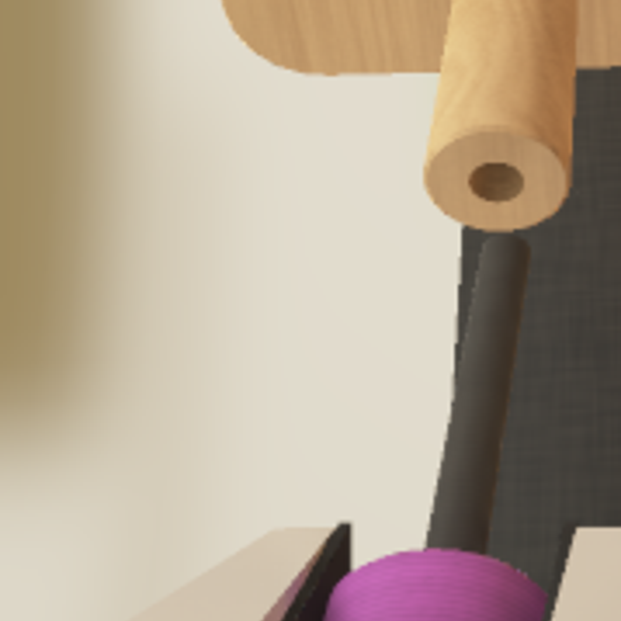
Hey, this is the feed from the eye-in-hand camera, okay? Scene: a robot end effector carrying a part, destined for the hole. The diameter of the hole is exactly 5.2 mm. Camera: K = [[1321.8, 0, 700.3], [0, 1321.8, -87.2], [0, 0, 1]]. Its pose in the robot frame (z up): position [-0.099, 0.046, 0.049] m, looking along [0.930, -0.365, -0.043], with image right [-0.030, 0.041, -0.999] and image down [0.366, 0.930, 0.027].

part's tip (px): x=506, y=251
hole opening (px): x=496, y=182
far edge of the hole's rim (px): x=494, y=202
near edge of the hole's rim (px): x=498, y=162
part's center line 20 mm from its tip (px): x=473, y=447
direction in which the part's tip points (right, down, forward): [0.00, -0.52, 0.86]
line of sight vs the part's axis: 46°
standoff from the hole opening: 8.3 mm
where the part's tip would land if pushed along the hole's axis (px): x=513, y=182
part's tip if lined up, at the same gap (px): x=489, y=250

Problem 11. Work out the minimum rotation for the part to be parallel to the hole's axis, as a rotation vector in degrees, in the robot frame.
[-2, -2, -3]

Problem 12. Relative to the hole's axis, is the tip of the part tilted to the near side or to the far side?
far side

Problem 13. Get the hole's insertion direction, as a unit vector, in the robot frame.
[0.57, -0.82, 0.00]

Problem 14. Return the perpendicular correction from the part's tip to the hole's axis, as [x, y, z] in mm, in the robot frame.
[-0.1, -0.1, 1.5]

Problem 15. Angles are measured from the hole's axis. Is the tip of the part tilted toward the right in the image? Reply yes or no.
yes

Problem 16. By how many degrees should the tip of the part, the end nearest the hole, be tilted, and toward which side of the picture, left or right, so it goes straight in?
3° to the left
